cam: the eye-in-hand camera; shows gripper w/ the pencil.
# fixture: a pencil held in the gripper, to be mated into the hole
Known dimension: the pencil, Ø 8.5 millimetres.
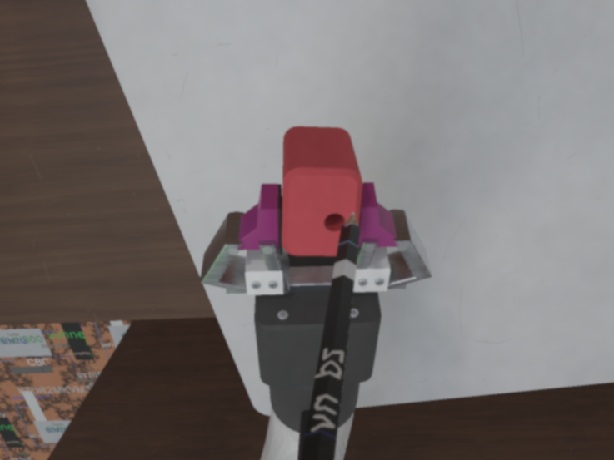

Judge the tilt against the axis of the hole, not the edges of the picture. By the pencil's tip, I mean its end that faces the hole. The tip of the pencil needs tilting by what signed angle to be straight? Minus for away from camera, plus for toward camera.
+2°
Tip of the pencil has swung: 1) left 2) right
2
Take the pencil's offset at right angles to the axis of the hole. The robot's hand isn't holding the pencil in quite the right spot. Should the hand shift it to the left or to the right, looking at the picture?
It should shift it to the left.
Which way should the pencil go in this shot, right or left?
It should go left.
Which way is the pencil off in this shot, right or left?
It's off to the right.
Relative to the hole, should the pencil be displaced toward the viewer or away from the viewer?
Away from the viewer
